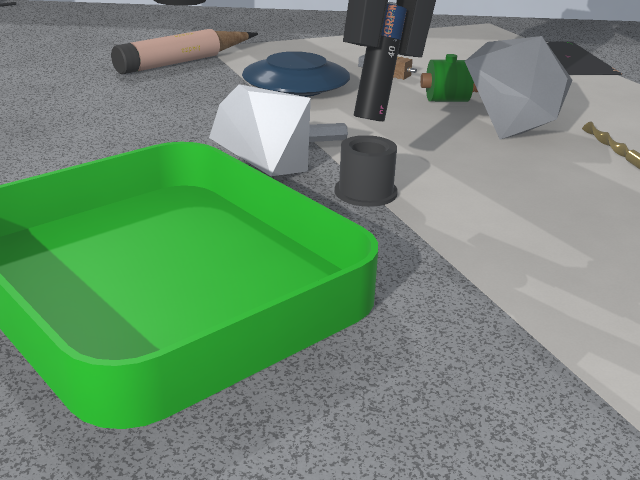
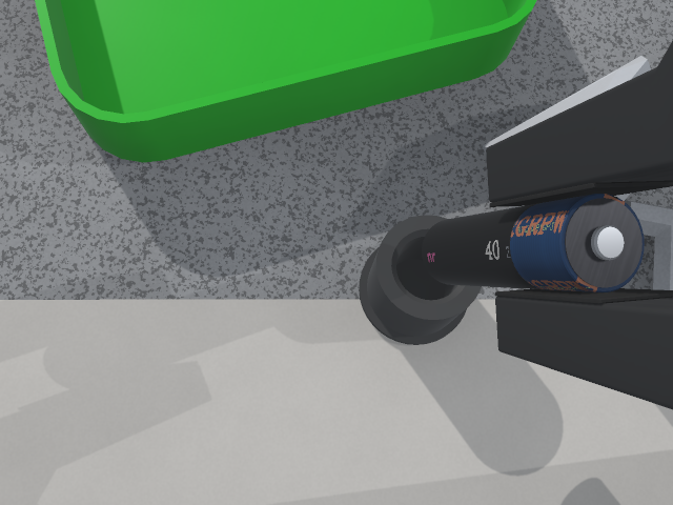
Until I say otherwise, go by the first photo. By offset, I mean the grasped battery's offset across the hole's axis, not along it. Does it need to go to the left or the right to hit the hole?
right
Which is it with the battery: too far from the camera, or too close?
Too far from the camera, 2.1 mm.
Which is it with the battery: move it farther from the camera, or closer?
Move it closer to the camera, 2.1 mm.
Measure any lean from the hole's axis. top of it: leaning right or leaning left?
right
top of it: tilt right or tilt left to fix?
left
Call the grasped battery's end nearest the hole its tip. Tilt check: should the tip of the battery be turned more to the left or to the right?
right
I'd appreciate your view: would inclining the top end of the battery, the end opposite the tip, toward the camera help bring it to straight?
Yes
